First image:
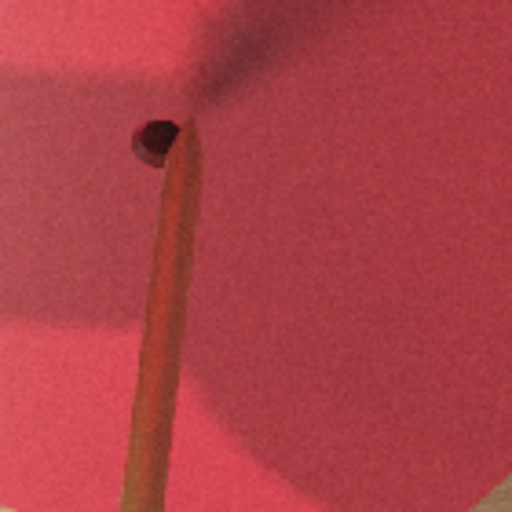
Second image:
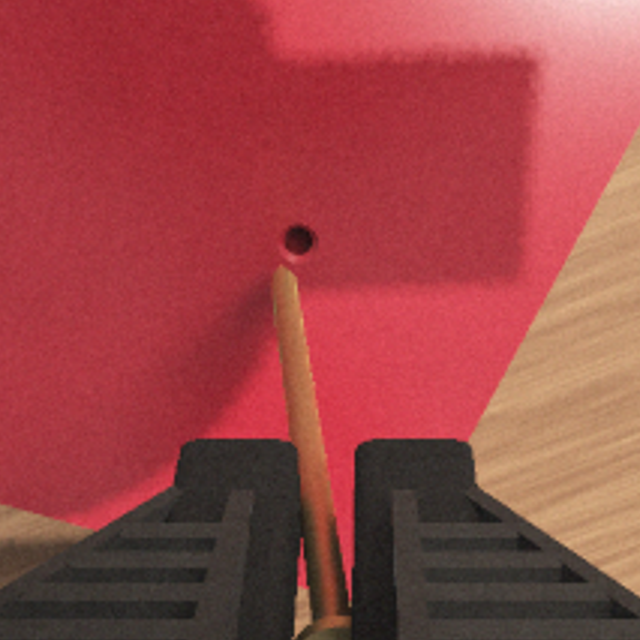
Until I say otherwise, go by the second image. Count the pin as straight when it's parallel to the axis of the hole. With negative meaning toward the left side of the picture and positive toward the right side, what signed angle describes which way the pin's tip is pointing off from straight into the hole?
-2°

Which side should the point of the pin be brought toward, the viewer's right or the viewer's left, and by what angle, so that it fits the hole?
The viewer's right, 2°

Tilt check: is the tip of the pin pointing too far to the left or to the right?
left

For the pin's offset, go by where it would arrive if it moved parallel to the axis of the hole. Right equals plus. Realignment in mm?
1.8 mm

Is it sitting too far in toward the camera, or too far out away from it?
Too far out away from it
